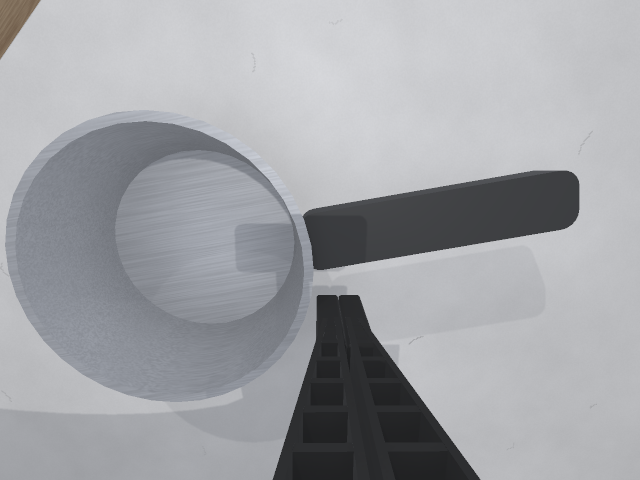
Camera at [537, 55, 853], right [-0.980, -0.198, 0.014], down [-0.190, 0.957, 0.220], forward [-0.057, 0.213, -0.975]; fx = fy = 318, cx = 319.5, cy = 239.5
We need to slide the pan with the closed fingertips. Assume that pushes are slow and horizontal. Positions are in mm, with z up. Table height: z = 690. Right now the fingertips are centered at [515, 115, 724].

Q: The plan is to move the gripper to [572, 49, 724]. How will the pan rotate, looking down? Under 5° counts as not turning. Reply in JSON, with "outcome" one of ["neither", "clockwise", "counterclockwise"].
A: {"outcome": "counterclockwise"}

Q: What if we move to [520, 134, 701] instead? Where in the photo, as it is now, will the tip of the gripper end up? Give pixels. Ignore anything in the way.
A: [316, 326]

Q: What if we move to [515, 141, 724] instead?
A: [325, 367]
